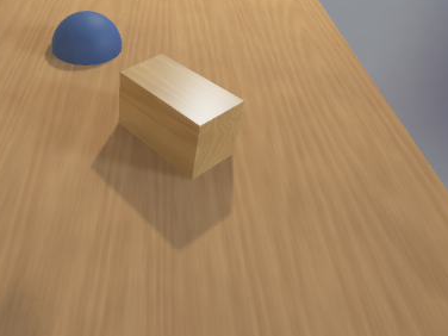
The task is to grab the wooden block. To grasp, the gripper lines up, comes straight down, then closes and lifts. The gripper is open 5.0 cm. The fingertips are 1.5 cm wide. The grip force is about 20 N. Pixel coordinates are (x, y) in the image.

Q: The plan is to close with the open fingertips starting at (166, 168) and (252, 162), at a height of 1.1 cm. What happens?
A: It slips out as the fingers close.
